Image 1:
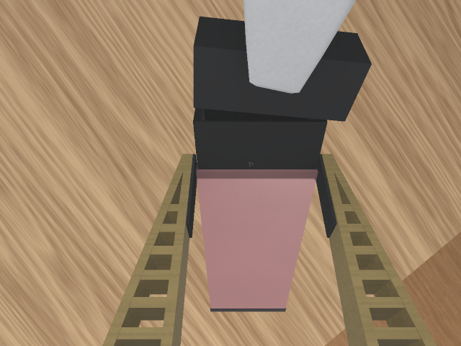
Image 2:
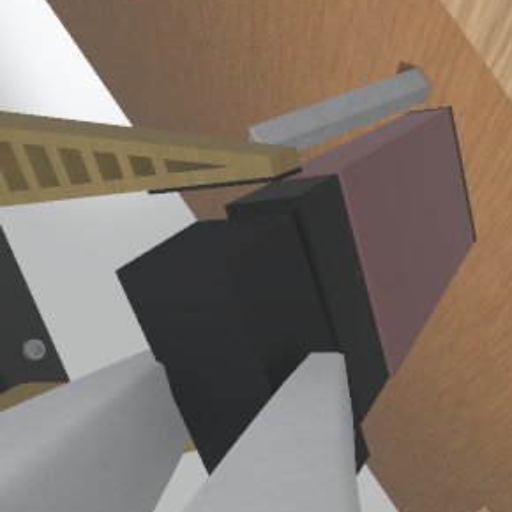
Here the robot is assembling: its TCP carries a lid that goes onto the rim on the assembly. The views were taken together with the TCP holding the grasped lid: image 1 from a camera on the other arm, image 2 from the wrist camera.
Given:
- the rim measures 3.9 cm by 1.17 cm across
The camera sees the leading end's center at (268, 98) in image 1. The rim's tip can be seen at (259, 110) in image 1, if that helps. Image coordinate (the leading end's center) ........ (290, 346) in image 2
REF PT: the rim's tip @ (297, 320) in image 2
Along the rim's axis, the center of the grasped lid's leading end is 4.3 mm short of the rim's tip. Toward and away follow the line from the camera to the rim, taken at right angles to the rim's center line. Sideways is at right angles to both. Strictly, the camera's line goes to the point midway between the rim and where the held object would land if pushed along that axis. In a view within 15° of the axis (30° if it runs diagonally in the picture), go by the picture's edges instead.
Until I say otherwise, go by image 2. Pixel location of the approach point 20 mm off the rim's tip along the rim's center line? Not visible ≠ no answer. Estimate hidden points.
(243, 373)

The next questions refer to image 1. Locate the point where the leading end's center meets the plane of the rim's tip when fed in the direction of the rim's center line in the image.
(267, 111)

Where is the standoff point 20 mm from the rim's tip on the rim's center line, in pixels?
(263, 44)

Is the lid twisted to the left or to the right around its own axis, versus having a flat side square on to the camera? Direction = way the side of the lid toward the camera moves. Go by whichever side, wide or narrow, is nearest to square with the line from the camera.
Right

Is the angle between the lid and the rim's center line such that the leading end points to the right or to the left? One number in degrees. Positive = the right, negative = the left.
-6

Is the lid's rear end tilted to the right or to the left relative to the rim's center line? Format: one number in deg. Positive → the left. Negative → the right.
-6

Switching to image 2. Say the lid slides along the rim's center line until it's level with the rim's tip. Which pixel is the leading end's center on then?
(300, 335)

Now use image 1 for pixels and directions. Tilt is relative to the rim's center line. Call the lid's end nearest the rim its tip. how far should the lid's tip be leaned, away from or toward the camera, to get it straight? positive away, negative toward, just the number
-7°

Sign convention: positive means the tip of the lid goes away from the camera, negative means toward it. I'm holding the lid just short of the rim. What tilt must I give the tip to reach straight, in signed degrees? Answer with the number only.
-7

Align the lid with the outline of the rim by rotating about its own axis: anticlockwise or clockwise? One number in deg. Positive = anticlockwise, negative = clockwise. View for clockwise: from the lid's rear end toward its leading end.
1

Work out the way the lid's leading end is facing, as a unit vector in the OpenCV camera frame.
[-0.10, 0.64, 0.76]

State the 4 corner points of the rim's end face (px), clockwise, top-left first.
(196, 101), (319, 101), (327, 121), (192, 121)

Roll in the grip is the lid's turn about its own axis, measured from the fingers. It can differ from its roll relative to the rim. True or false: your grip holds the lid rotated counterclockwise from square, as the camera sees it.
True

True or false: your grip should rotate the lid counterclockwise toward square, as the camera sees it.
False
